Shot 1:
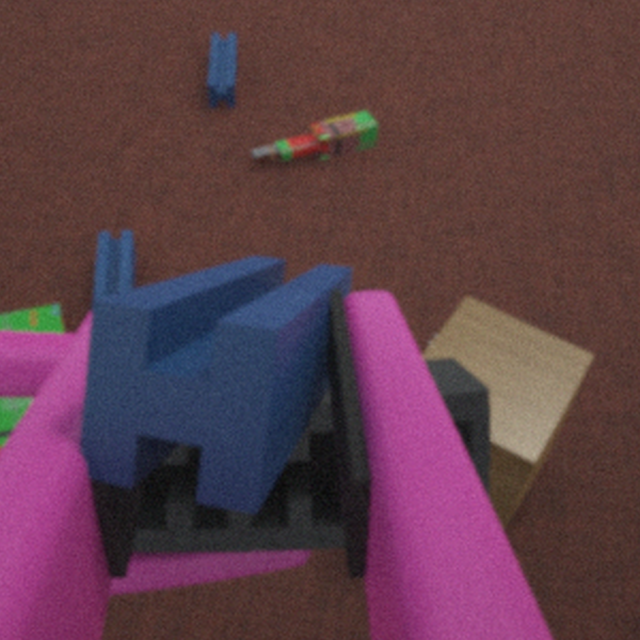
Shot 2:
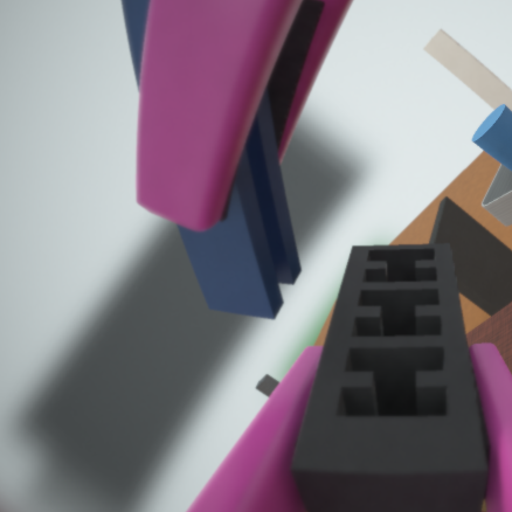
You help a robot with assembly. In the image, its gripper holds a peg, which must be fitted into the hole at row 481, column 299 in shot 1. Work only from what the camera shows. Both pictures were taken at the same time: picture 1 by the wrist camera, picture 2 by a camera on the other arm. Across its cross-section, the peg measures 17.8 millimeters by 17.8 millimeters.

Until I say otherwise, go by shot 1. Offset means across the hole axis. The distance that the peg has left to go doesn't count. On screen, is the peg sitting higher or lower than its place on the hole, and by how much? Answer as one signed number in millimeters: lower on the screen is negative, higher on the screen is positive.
+34.3 mm
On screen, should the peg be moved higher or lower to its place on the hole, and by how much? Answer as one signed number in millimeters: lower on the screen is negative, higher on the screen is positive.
-34.3 mm
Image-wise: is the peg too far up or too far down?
Too far up
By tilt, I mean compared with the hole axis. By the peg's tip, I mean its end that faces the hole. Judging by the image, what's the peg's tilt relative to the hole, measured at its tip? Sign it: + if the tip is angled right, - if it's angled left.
10°
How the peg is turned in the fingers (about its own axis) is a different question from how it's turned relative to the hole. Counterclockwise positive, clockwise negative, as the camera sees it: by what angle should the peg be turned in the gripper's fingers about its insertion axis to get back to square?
8°
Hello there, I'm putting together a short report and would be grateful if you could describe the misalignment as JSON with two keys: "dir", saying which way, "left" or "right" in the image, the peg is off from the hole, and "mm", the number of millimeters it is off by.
{"dir": "left", "mm": 0.6}
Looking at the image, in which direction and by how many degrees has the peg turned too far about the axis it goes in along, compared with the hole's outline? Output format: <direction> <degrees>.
clockwise 9
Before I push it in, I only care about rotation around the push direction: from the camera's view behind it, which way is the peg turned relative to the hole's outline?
Clockwise
